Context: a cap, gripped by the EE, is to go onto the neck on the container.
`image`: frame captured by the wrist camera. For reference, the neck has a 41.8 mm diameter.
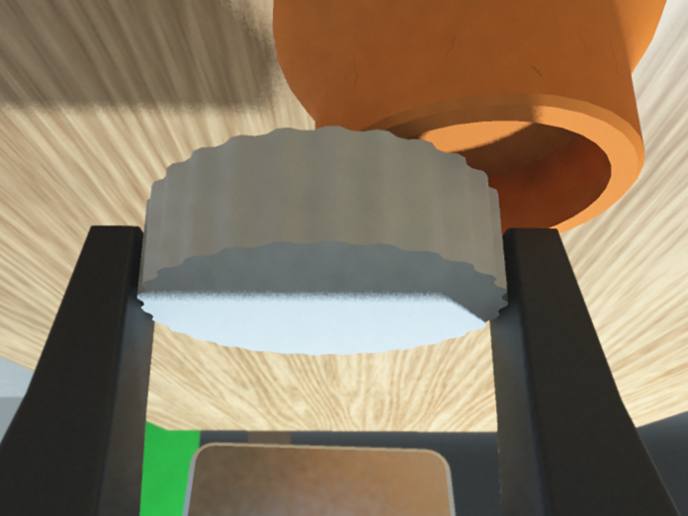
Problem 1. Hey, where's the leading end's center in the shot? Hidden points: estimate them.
(321, 223)
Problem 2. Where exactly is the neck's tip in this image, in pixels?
(470, 195)
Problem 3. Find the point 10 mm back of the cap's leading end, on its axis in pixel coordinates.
(321, 291)
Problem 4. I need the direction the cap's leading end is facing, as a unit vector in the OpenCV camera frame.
[0.01, -0.95, 0.32]
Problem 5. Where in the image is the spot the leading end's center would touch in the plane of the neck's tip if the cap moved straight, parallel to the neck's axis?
(322, 209)
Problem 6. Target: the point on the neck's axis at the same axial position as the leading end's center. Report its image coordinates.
(471, 209)
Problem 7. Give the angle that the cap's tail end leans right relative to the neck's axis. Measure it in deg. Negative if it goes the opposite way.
0
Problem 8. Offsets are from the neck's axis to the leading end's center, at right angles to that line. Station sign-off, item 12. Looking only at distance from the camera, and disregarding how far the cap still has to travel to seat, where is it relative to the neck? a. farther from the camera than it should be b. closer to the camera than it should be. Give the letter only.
a
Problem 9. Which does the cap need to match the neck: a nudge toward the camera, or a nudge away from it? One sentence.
It needs a nudge toward the camera.
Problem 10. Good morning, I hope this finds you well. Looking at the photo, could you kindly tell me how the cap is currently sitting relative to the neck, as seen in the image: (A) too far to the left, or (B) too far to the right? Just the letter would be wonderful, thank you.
A
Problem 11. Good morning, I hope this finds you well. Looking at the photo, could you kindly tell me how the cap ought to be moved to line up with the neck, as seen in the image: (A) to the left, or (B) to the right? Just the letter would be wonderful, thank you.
B
